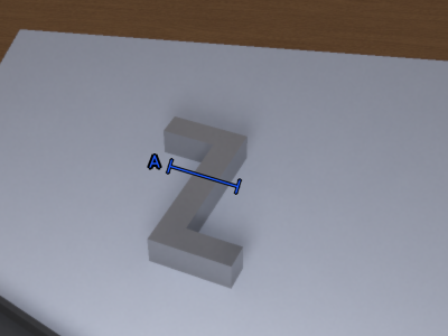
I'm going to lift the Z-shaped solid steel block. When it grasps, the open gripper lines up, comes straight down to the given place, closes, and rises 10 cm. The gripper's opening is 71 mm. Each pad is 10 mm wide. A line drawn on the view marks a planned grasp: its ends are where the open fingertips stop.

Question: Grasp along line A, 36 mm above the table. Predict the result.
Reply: The fingers miss it, and close on air.
